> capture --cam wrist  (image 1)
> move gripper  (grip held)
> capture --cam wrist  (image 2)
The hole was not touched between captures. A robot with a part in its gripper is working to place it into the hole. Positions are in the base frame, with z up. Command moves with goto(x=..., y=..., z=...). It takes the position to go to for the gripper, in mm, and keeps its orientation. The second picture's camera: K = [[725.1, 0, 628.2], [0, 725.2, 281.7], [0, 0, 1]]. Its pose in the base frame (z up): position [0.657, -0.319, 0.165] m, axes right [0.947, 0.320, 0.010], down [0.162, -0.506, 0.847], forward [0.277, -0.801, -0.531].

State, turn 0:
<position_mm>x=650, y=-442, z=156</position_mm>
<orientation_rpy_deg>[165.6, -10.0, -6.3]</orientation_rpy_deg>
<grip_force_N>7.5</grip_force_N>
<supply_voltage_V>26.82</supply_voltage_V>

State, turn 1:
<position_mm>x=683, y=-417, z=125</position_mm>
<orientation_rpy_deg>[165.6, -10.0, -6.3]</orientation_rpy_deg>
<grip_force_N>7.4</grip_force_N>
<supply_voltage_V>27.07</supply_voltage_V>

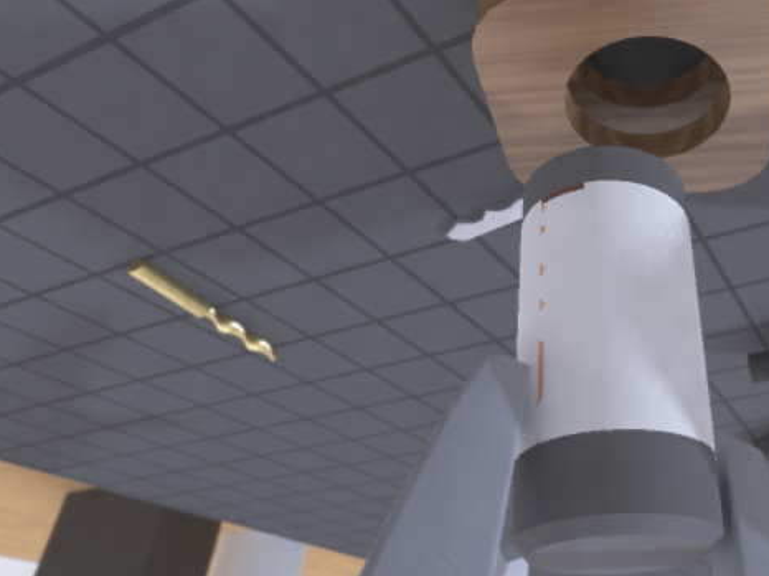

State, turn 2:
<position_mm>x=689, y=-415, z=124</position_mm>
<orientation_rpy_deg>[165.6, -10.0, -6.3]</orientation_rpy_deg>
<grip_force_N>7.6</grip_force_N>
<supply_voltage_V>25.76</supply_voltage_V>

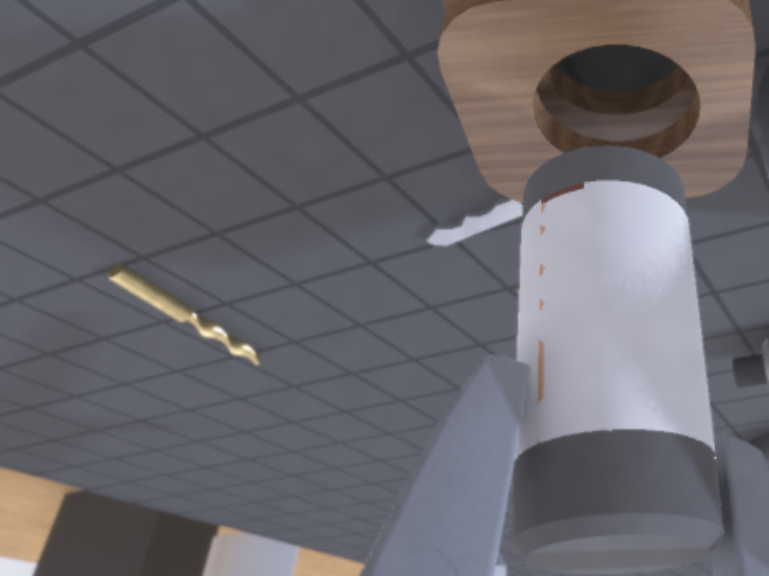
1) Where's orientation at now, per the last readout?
[165.6, -10.0, -6.3]
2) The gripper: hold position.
goto(x=689, y=-415, z=124)
